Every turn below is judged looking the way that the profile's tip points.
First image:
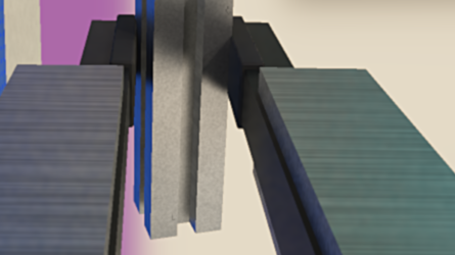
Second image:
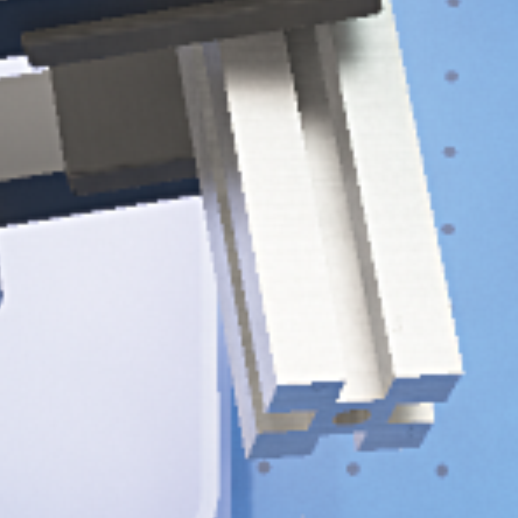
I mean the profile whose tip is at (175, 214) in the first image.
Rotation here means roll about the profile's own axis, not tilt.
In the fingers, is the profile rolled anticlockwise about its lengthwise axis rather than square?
Yes
